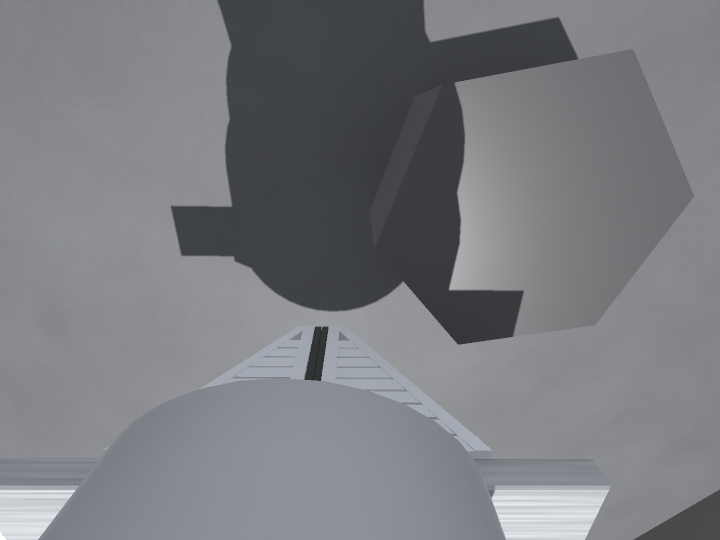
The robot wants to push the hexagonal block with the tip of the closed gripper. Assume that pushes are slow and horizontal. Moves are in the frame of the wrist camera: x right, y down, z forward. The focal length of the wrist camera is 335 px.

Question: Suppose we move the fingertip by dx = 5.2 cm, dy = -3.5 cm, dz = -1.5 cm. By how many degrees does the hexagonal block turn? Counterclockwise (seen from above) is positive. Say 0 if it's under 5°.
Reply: 0
